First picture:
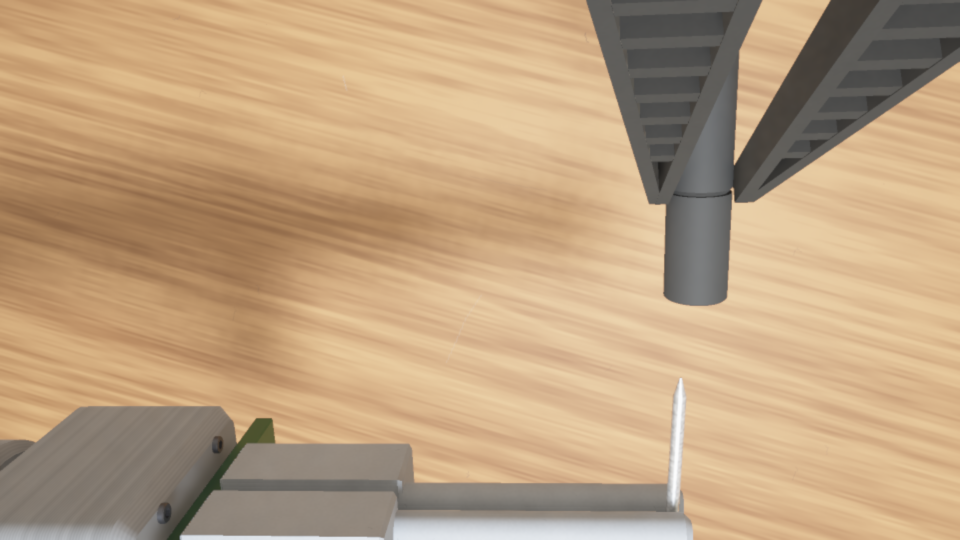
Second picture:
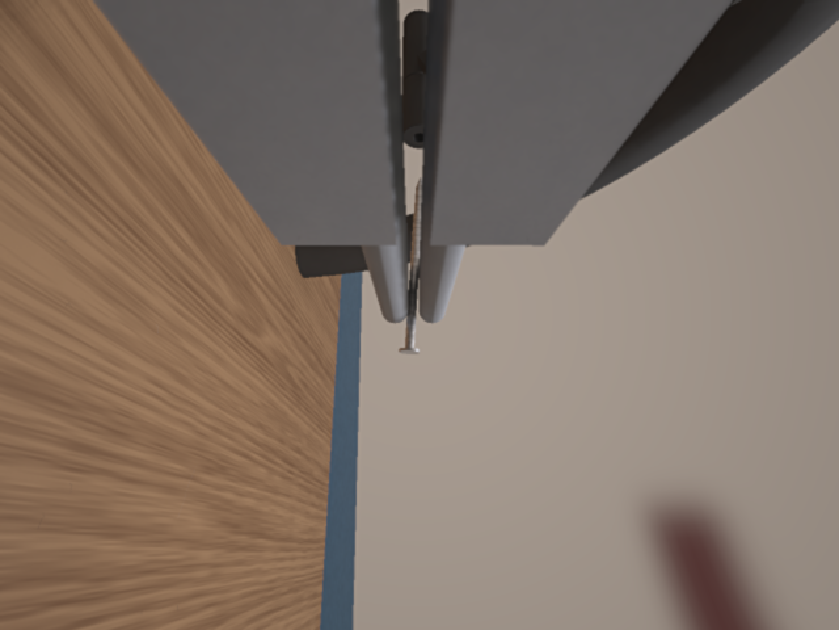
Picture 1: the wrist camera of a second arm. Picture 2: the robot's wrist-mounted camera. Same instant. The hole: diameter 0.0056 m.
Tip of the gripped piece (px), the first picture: (680, 377)
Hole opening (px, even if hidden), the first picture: (694, 296)
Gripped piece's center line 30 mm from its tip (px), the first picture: (673, 484)
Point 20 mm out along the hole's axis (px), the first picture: (691, 376)
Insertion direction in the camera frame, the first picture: [-0.04, -0.96, -0.28]
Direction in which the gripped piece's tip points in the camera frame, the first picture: [-0.02, -0.94, -0.34]
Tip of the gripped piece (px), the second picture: (420, 177)
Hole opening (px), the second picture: (419, 137)
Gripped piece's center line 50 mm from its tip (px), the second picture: (412, 300)
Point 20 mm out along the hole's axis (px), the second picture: (419, 180)
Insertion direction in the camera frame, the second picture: [0.00, -0.97, 0.25]
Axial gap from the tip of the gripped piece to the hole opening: 20.2 mm
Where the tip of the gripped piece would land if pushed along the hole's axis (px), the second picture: (420, 133)
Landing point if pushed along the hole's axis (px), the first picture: (683, 297)

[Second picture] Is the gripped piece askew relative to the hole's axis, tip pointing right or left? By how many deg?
Right, 3°

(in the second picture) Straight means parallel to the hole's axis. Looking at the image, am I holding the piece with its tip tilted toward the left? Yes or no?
No

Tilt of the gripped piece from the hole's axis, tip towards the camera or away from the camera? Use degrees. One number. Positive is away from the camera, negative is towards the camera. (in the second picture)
1

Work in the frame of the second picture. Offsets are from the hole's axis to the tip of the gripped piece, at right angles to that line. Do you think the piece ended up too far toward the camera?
Yes
